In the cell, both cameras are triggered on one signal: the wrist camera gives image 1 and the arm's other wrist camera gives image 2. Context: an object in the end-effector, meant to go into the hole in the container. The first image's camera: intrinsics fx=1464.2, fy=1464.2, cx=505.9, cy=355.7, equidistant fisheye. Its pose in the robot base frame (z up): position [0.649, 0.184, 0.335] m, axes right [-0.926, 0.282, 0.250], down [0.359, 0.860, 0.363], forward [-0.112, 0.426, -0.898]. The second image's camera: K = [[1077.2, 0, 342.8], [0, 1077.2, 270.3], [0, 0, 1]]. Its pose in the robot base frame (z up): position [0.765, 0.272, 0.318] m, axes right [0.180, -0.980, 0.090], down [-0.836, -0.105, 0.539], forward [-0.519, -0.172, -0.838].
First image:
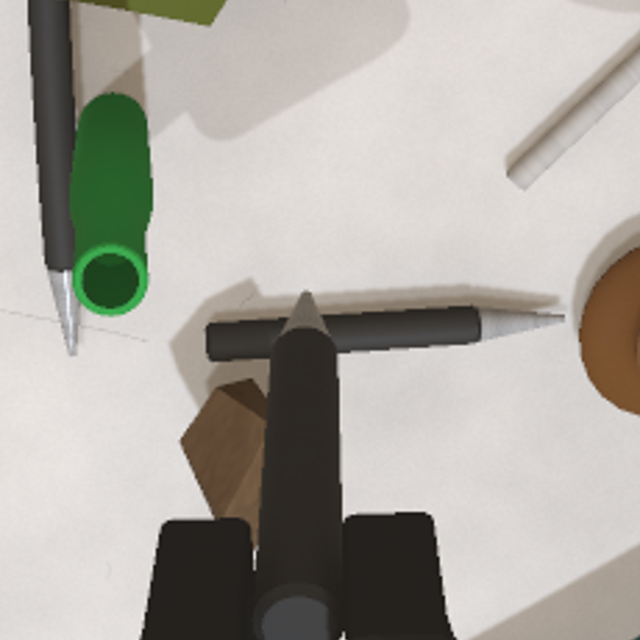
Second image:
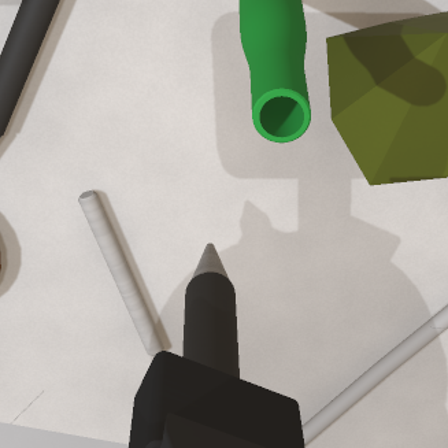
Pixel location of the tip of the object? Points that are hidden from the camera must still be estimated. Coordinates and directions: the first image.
[306, 295]
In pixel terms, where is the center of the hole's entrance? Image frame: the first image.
[110, 281]
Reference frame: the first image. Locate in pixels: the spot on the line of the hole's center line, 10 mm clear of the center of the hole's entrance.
[110, 302]
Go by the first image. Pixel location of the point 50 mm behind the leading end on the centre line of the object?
[302, 452]
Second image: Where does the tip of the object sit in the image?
[210, 246]
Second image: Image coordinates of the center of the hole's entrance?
[281, 117]
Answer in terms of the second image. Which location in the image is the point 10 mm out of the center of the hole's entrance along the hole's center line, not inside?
[284, 138]
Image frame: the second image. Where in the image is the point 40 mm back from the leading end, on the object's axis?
[210, 338]
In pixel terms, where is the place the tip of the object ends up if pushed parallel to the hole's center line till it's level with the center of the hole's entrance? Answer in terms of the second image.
[210, 228]
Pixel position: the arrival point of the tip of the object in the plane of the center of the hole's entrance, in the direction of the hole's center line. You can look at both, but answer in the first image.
[300, 279]
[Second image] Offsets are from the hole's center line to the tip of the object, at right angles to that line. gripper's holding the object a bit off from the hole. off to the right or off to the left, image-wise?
to the left
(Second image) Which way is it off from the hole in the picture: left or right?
Left
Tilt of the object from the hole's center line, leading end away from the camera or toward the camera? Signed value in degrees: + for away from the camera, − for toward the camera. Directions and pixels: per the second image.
8
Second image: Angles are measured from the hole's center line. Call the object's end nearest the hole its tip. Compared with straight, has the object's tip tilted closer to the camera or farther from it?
Farther from the camera.
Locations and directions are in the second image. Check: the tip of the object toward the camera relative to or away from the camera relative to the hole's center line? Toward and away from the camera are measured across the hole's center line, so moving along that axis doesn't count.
Away
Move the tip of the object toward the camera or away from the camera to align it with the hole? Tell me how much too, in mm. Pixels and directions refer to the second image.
Toward, 25.3 mm
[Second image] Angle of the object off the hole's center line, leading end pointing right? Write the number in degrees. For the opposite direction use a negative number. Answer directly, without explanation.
-1
